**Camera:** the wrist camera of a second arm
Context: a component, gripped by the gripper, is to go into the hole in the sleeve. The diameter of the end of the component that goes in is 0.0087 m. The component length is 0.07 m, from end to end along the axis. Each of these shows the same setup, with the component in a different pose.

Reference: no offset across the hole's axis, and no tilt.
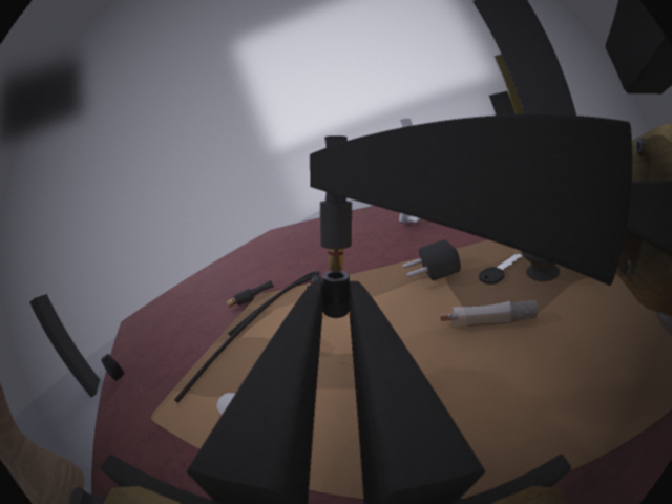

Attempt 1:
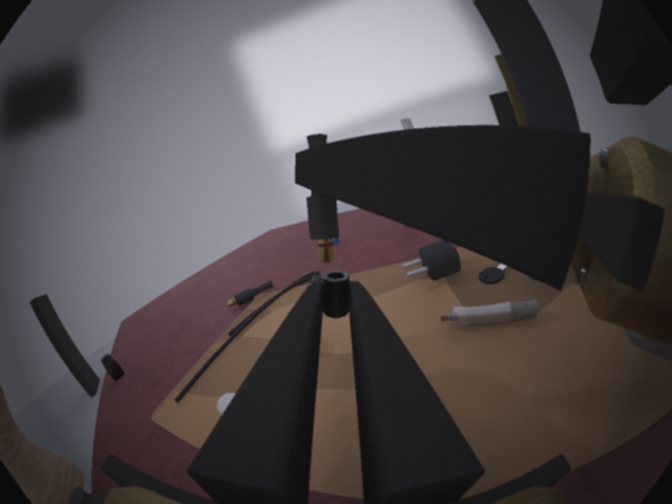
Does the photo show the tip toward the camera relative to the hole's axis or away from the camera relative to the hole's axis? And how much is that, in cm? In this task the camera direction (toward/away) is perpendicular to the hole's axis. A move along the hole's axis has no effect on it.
away, 0.6 cm
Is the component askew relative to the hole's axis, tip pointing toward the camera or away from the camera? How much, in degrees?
toward, 4.0°
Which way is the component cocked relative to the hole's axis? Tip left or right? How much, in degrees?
right, 3.9°

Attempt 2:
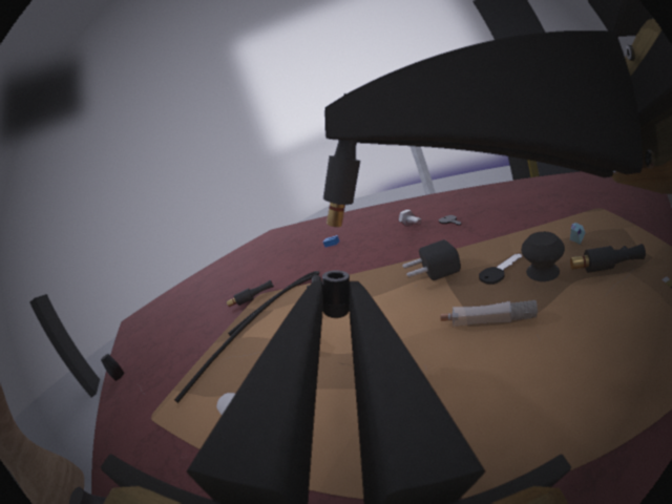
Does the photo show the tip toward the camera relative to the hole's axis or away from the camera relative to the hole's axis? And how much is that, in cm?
away, 0.8 cm
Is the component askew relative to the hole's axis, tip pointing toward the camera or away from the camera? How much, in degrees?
away, 8.3°
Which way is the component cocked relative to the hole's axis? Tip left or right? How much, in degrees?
left, 8.5°

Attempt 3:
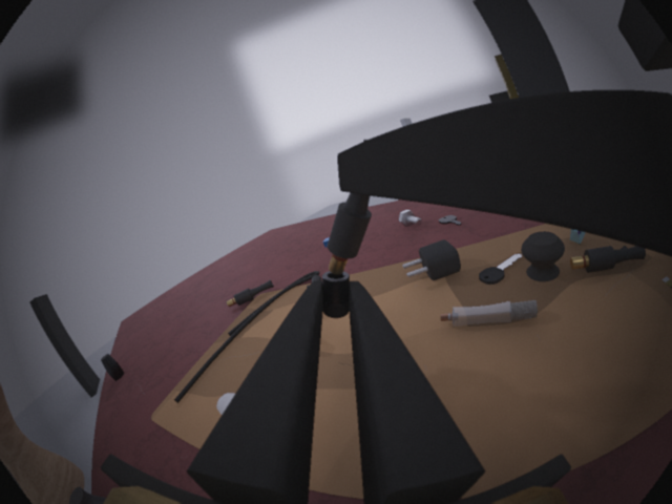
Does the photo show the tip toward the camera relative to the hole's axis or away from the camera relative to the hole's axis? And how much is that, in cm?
0.0 cm
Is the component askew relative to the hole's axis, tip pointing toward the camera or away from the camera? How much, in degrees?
away, 15.4°
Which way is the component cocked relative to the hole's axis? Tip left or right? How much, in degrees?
left, 14.4°

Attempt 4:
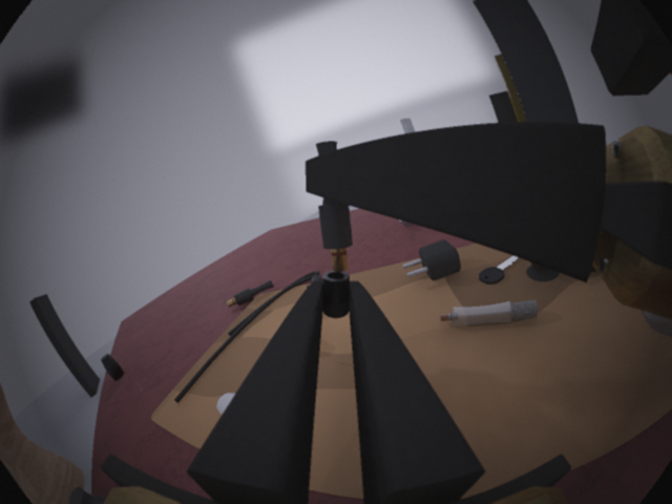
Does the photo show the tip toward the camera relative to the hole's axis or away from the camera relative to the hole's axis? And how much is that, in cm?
away, 0.4 cm
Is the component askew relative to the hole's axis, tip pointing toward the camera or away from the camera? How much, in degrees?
toward, 3.5°
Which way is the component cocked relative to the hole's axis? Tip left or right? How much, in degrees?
right, 6.4°

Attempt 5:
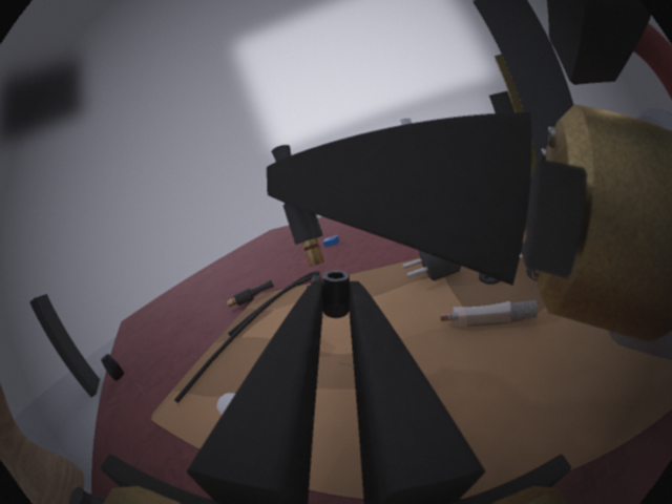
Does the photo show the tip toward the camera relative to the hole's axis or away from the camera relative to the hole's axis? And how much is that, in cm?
away, 0.3 cm
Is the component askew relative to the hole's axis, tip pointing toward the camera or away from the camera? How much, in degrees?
toward, 14.8°
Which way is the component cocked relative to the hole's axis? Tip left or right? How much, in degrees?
right, 17.4°

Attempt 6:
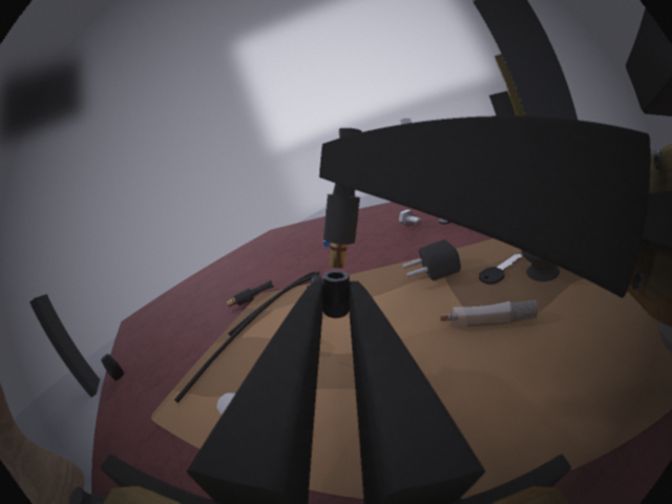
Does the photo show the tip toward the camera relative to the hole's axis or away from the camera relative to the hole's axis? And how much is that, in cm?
toward, 0.4 cm
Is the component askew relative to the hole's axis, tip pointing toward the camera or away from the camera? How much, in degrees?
toward, 1.0°
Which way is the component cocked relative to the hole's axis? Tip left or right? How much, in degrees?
left, 5.5°

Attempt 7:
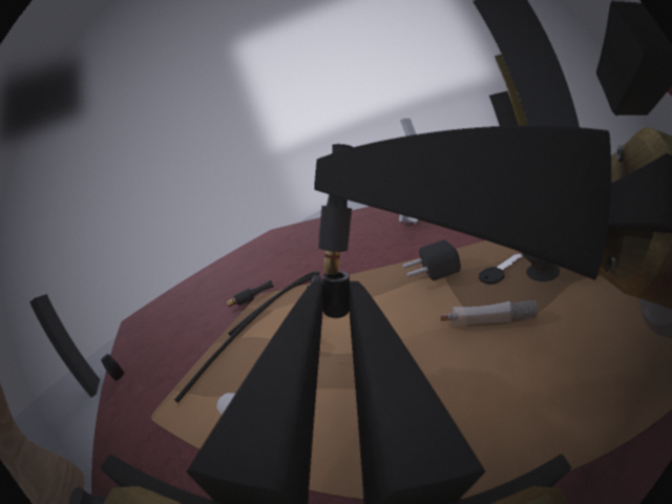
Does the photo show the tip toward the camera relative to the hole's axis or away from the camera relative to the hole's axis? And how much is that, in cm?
away, 0.2 cm
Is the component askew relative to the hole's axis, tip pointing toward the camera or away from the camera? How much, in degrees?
toward, 5.2°
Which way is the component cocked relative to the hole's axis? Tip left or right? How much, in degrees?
left, 5.3°
